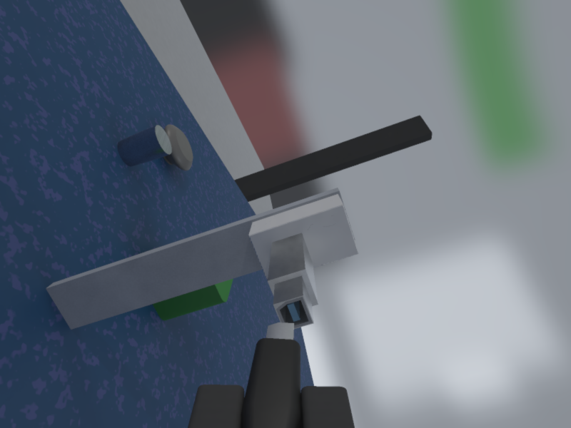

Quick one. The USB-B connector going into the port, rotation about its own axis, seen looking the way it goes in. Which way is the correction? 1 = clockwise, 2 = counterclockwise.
2
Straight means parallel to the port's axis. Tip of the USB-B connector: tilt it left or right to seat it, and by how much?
Left by 2.1°
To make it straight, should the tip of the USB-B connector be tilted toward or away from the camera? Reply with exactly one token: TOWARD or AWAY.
TOWARD
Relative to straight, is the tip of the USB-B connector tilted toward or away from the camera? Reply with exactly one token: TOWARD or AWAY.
AWAY
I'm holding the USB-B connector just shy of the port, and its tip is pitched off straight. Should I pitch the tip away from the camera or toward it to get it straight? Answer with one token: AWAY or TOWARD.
TOWARD
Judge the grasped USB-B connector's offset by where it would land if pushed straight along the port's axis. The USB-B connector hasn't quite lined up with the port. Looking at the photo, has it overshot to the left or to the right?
It has overshot to the left.
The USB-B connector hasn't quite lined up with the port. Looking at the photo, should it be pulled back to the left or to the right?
It should be pulled back to the right.
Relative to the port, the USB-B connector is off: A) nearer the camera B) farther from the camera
A
